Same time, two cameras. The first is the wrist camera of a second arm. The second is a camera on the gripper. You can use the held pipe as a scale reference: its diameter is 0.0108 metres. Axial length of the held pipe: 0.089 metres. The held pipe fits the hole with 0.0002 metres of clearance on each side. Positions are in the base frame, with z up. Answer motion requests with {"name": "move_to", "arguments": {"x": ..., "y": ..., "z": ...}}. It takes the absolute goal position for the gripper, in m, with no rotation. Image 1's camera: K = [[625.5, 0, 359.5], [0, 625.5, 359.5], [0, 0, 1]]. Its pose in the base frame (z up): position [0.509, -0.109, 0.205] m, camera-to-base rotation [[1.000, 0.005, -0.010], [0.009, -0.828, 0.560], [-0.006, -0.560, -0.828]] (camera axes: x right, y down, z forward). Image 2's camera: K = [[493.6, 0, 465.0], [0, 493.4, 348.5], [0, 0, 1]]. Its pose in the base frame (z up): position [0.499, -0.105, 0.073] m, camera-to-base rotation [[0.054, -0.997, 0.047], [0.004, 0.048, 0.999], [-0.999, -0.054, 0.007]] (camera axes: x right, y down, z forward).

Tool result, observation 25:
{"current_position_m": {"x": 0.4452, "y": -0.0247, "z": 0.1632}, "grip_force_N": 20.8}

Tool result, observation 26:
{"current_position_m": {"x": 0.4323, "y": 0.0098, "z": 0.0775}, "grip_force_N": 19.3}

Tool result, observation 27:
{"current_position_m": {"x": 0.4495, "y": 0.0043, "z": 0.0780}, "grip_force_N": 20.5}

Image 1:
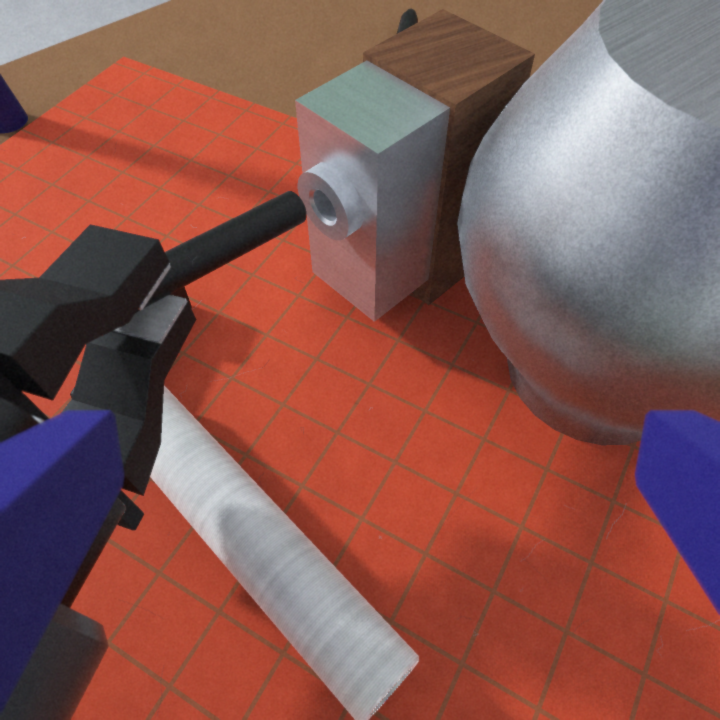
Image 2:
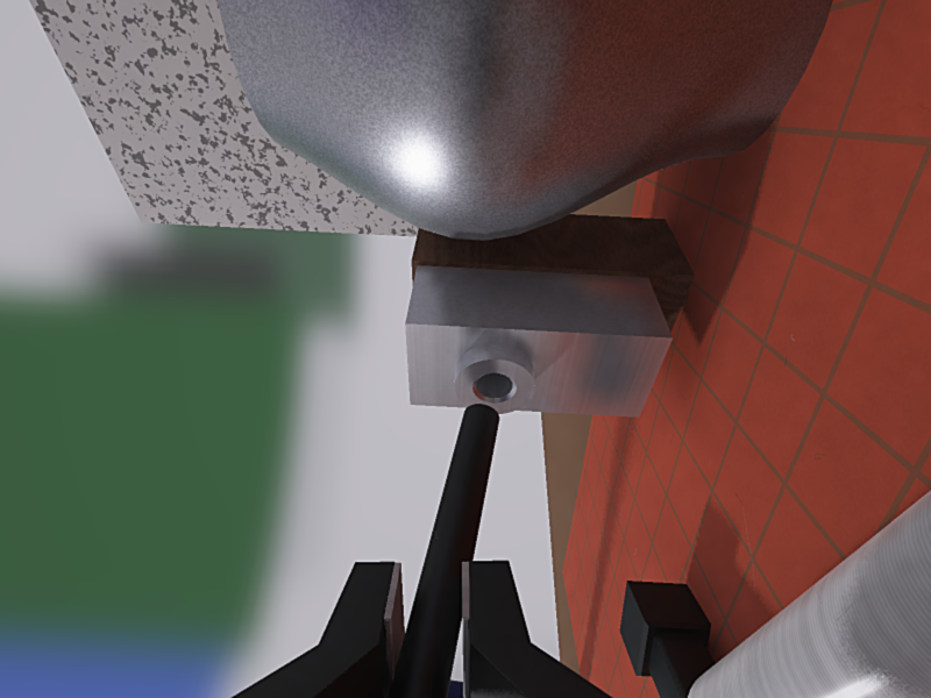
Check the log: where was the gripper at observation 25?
{"x": 0.4452, "y": -0.0247, "z": 0.1632}

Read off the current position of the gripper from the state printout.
{"x": 0.4495, "y": 0.0043, "z": 0.0780}

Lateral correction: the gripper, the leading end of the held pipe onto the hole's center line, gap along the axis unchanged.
{"name": "move_to", "arguments": {"x": 0.4517, "y": 0.0021, "z": 0.0745}}
